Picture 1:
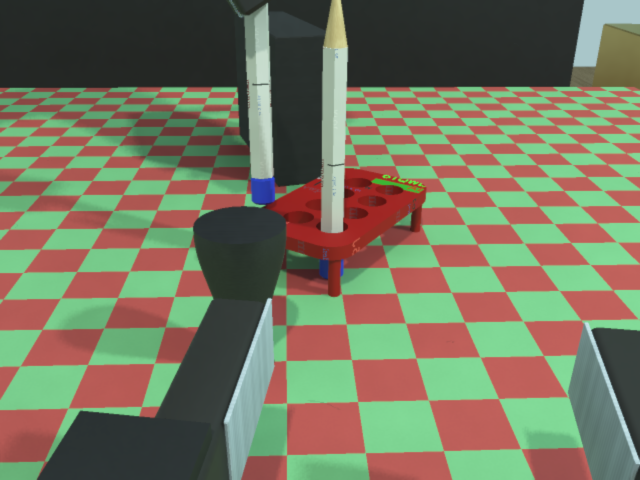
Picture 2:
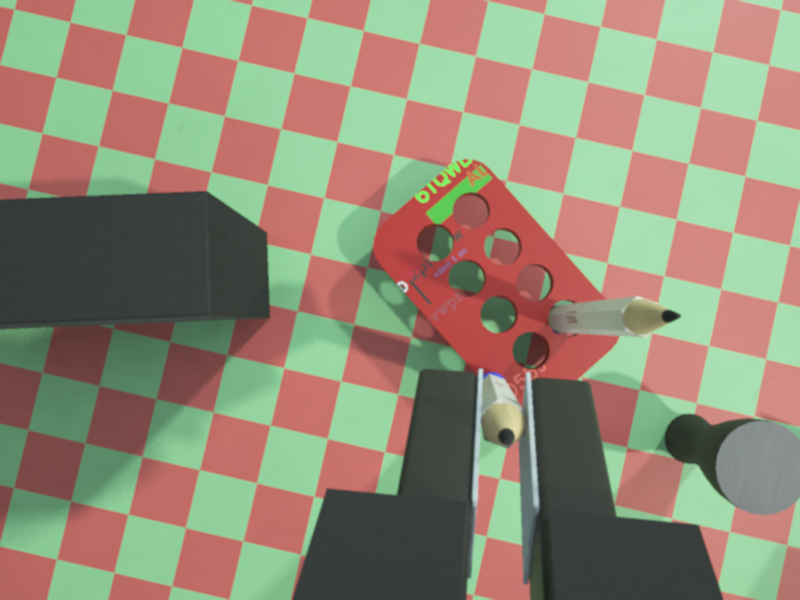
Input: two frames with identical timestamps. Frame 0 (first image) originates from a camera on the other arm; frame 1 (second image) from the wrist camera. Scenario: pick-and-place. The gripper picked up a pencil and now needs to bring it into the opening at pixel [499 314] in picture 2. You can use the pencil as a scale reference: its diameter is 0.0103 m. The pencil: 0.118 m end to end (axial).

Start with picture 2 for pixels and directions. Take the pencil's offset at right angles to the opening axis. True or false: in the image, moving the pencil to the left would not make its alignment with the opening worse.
False

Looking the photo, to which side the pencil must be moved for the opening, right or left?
Right

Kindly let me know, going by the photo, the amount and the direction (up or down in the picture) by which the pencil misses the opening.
Down, 25.1 mm

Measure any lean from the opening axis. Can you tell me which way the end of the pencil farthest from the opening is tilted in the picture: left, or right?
Left
